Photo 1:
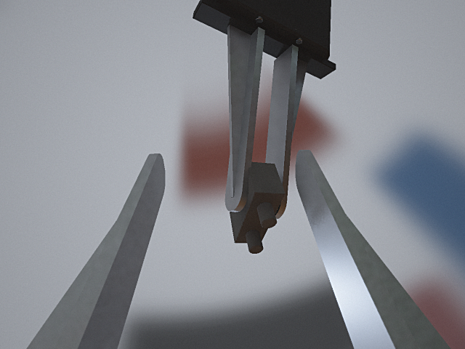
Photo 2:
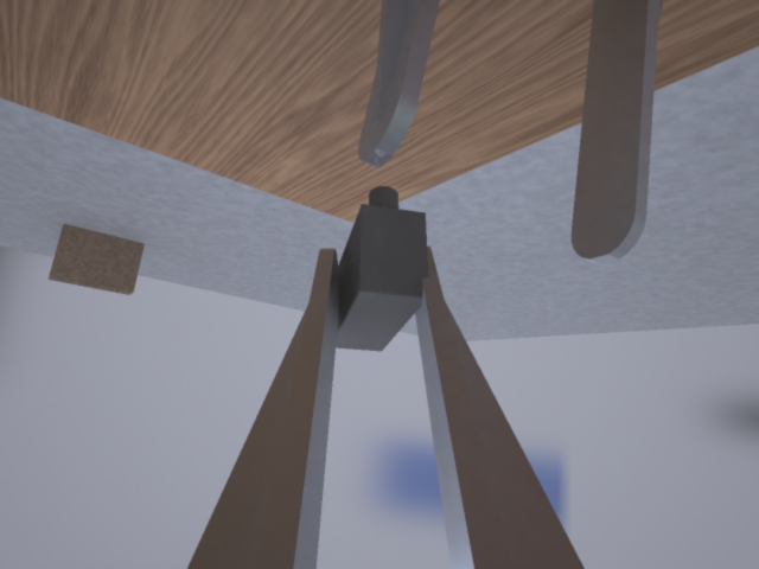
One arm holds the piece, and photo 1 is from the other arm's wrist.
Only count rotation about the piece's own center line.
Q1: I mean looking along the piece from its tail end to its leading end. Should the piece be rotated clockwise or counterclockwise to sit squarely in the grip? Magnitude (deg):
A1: counterclockwise, 14°
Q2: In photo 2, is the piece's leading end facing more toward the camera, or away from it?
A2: away
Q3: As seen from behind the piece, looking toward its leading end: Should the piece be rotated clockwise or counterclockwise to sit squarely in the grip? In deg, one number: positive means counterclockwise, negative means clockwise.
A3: 14
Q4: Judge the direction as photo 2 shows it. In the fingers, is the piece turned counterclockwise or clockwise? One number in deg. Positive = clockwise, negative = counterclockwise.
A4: 14
